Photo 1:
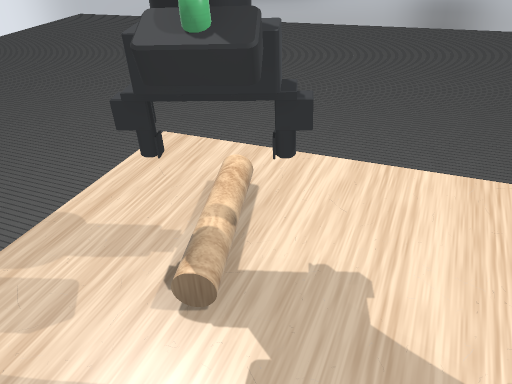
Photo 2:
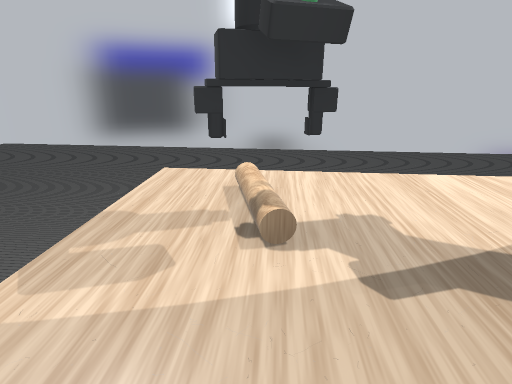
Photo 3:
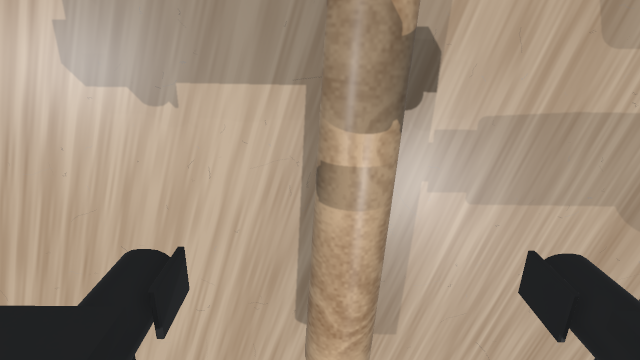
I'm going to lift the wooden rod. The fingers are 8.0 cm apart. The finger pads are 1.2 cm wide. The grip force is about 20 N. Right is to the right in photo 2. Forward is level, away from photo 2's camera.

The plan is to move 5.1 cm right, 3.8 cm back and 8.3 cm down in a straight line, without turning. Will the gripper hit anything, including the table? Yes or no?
Yes
